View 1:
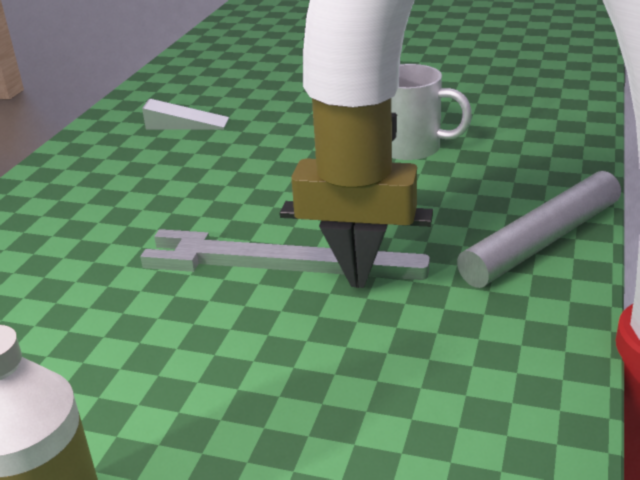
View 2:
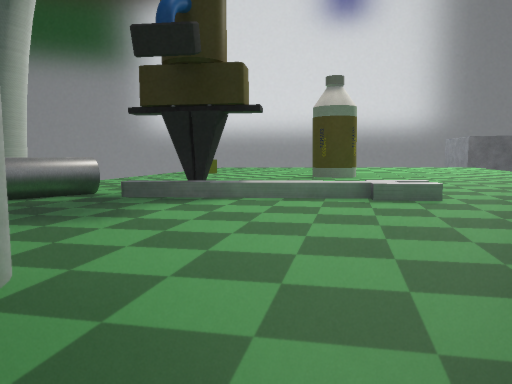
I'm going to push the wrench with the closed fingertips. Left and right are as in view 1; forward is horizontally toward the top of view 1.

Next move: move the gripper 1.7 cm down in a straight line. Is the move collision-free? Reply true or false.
false
